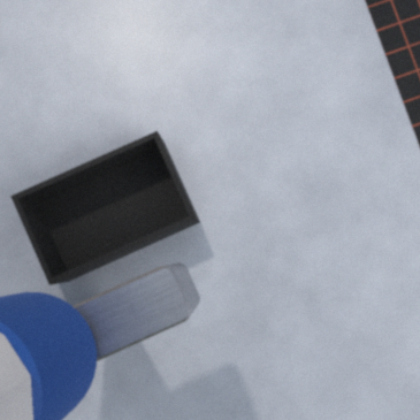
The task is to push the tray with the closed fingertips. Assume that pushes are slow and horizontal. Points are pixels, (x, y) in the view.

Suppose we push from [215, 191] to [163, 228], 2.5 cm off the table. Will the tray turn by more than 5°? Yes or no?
Yes
